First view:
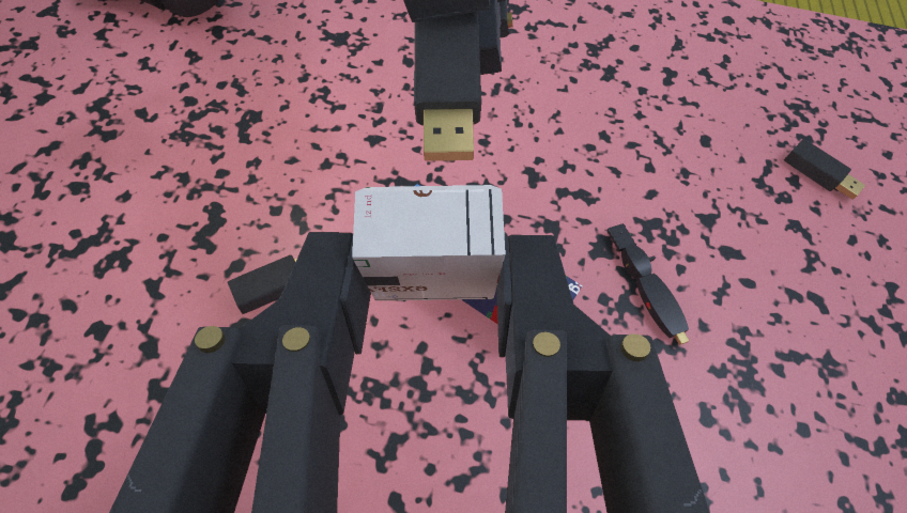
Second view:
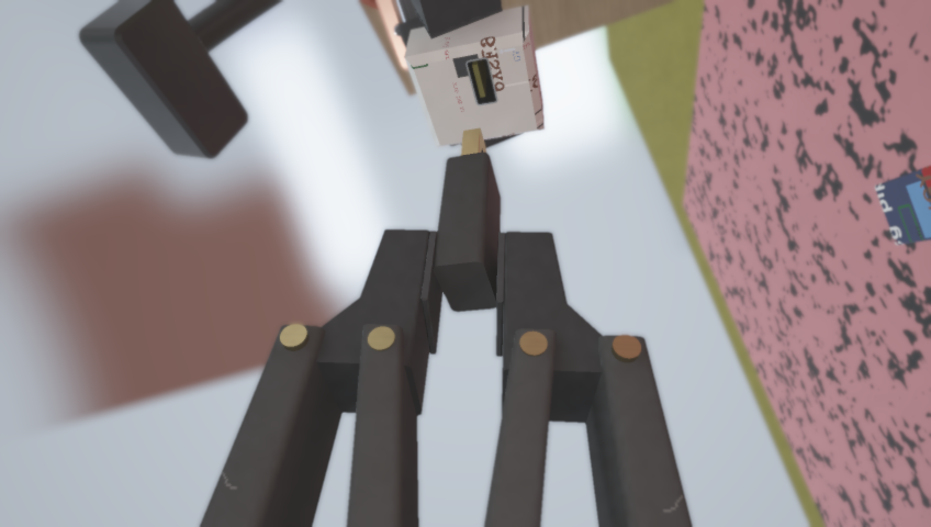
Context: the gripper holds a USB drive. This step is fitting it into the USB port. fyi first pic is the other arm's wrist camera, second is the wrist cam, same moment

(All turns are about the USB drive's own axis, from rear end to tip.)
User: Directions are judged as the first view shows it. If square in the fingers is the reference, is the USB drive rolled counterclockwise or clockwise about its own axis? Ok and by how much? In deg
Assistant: Clockwise, 12°

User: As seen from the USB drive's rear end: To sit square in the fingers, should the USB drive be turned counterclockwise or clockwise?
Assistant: Clockwise
